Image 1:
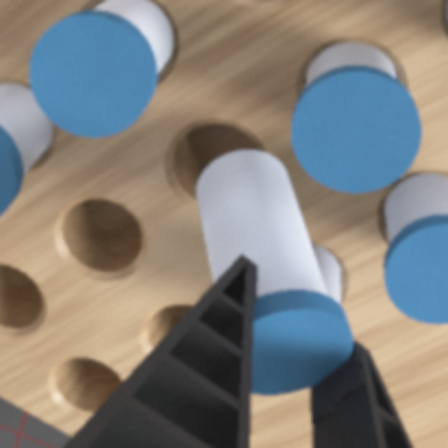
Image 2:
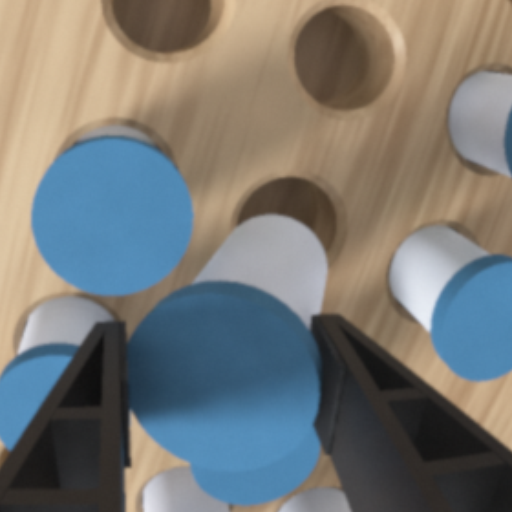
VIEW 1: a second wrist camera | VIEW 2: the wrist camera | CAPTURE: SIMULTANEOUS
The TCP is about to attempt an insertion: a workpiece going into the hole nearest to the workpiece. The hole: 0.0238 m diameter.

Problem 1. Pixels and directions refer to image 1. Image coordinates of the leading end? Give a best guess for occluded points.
[241, 184]
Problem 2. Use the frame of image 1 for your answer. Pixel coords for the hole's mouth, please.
[216, 168]
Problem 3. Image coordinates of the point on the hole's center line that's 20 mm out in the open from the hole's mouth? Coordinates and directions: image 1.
[205, 202]
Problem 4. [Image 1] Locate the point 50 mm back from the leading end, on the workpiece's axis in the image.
[283, 341]
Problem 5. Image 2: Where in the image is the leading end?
[273, 266]
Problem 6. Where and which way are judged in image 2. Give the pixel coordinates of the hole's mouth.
[289, 230]
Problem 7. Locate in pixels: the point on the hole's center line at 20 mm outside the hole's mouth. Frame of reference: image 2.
[315, 259]
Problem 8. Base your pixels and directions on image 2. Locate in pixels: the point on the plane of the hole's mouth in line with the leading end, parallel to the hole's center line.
[264, 251]
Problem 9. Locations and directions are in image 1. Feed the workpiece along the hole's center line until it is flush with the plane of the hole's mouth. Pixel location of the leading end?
[245, 169]
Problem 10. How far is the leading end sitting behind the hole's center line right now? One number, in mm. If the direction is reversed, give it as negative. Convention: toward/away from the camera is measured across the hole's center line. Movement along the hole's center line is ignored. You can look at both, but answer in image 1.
-2
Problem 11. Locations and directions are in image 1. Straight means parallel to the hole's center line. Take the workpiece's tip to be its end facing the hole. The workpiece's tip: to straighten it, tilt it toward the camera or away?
Away, by 10°.
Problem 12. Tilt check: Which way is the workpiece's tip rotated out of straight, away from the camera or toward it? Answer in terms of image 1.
The tip is rotated 10° toward the camera.
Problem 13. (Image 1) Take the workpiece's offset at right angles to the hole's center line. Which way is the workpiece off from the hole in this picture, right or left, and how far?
Right, 7 mm
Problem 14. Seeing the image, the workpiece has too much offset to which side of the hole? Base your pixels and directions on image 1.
The right
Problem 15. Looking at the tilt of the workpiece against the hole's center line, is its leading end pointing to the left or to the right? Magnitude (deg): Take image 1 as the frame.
left, 19°
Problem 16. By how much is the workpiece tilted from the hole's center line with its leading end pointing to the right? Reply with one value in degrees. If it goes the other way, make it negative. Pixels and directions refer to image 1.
-19
